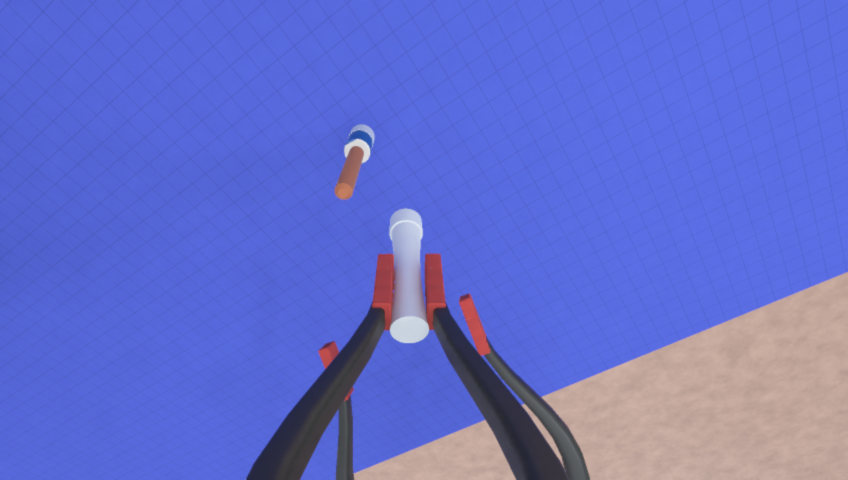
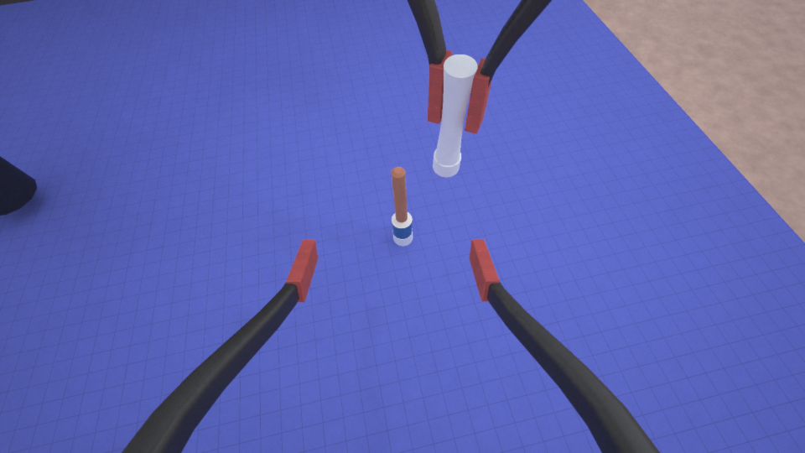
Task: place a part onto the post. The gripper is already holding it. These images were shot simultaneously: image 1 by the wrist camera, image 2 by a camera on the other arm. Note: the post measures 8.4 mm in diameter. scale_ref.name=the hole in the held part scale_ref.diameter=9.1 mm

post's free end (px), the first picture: (342,193)
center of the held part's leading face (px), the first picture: (405,221)
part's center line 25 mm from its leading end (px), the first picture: (407,258)
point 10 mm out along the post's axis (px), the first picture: (339,203)
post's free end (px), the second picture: (398,170)
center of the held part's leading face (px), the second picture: (445,166)
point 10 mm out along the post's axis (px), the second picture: (397,158)
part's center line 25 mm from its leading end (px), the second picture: (450,133)
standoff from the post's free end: 19.6 mm
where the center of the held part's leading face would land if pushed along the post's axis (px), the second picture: (443,189)
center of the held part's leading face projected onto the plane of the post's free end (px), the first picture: (406,201)
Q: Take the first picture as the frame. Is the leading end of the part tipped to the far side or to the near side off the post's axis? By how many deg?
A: 3° to the near side
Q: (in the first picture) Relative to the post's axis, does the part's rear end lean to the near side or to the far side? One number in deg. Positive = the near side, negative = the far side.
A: -3
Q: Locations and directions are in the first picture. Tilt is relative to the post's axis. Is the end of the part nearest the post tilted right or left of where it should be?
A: left
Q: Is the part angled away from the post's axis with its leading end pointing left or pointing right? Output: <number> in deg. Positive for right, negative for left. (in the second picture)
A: -1
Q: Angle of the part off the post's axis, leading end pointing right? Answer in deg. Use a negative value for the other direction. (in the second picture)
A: -1
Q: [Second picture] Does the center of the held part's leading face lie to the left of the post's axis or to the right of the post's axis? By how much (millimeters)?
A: 26.0 mm right
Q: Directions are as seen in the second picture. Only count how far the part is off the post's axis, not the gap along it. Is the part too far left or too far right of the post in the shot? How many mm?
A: Right, 26.0 mm
